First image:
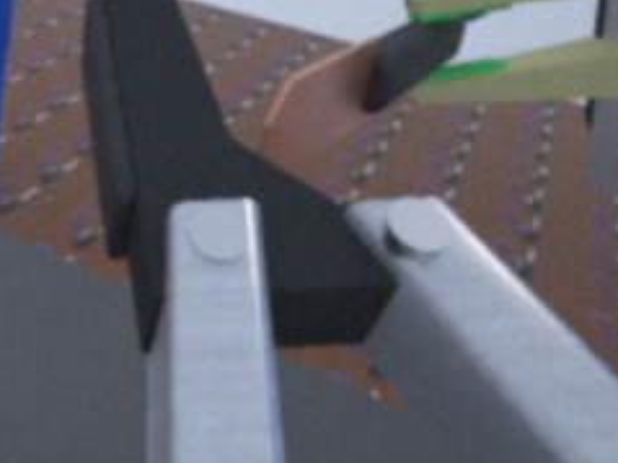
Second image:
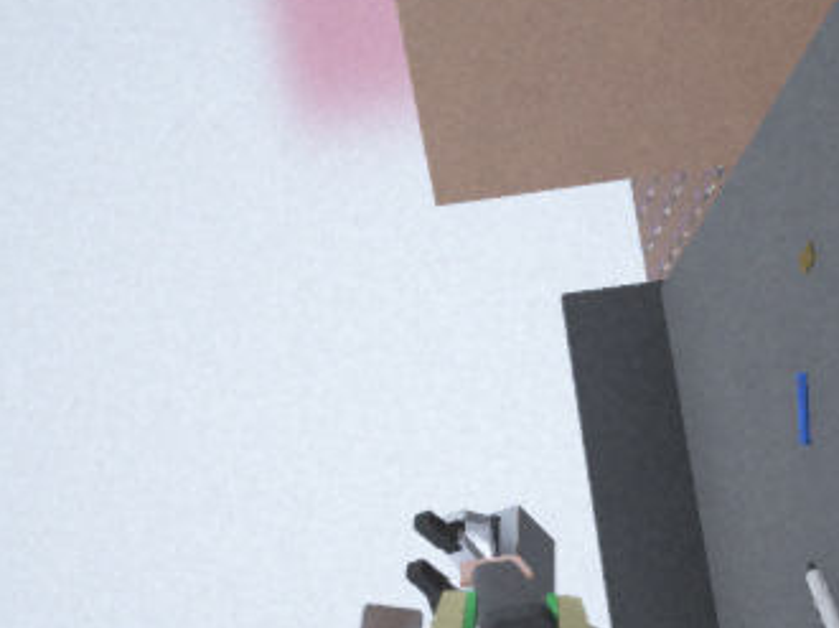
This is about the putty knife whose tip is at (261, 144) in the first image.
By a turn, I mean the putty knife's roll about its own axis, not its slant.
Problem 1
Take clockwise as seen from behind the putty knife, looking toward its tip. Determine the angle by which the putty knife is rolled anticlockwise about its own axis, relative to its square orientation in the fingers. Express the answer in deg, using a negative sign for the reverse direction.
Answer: 9
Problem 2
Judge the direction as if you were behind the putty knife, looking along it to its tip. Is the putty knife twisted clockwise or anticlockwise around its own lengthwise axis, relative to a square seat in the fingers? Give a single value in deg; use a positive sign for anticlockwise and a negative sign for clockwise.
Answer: 9
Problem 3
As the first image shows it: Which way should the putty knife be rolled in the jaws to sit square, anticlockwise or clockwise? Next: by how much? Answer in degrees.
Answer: 9 deg anticlockwise
